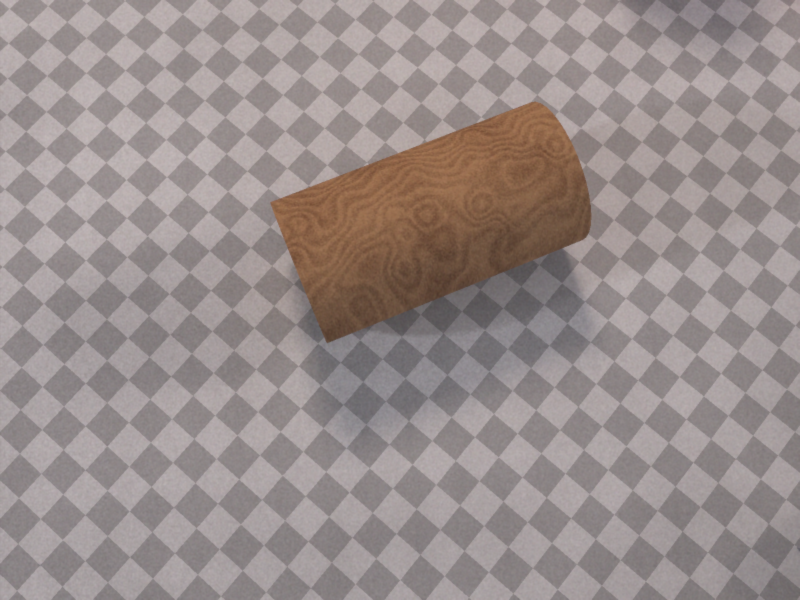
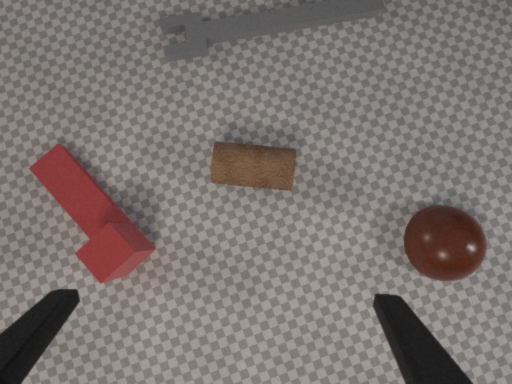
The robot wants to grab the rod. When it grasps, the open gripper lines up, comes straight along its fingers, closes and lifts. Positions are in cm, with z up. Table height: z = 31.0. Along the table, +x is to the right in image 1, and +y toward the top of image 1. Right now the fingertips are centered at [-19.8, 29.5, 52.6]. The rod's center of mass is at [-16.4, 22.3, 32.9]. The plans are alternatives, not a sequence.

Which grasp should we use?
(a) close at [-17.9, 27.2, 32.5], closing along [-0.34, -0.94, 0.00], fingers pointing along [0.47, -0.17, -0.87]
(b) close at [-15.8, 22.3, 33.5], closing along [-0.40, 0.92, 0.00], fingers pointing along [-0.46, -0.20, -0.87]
(b)

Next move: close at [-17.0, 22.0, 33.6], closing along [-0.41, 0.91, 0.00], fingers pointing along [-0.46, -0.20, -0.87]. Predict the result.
It's held firmly, and lifts cleanly.

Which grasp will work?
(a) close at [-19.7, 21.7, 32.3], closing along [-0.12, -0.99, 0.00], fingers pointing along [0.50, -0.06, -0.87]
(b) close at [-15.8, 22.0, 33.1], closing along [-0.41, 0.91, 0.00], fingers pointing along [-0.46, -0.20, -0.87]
(b)

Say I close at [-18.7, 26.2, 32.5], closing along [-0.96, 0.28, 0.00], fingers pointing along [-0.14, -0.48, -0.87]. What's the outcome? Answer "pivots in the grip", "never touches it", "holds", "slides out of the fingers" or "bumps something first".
bumps something first

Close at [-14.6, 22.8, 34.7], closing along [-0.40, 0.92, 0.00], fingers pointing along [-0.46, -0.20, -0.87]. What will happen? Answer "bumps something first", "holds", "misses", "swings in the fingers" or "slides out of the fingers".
slides out of the fingers

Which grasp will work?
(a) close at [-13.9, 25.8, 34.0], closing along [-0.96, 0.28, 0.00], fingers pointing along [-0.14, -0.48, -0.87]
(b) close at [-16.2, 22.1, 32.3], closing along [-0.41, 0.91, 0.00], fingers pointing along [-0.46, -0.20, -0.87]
(b)

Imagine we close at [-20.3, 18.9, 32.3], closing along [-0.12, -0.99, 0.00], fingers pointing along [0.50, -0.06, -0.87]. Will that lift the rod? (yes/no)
no

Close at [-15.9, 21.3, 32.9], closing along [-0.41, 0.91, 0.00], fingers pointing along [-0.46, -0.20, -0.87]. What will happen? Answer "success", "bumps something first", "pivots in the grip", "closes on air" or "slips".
success

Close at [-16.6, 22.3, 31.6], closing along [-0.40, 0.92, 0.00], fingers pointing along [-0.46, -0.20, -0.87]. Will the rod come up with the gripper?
Yes.
